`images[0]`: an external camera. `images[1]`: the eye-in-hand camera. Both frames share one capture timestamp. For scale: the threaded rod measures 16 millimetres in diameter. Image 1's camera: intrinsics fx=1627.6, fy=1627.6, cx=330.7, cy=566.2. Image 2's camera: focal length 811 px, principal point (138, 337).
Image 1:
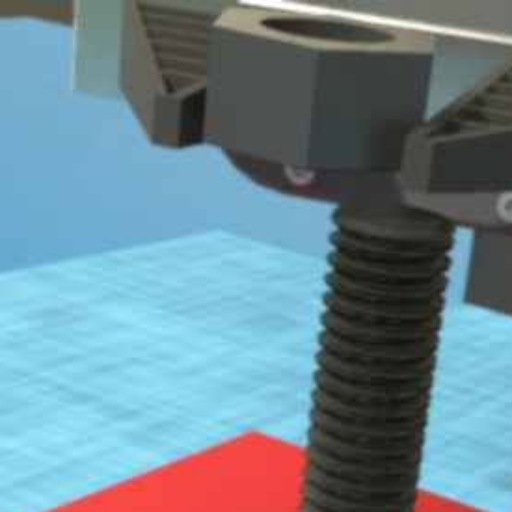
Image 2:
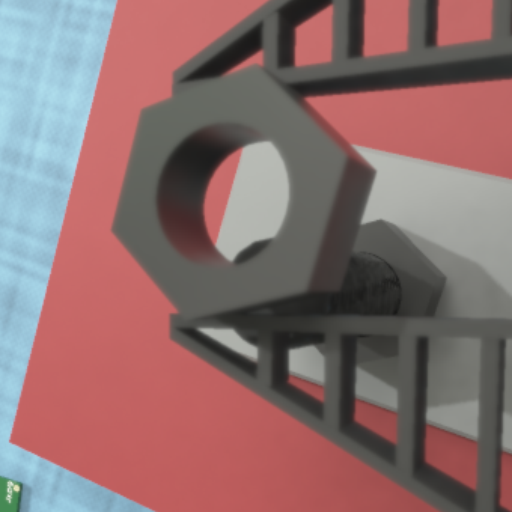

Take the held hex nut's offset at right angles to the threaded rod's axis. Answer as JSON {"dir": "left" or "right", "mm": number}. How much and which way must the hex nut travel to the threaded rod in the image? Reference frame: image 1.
{"dir": "right", "mm": 10.7}
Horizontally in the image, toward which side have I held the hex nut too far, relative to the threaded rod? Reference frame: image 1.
The left.
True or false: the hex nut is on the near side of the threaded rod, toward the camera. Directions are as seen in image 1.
False
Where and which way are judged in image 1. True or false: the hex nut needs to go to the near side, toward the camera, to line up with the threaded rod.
True
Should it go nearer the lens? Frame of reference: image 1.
Yes
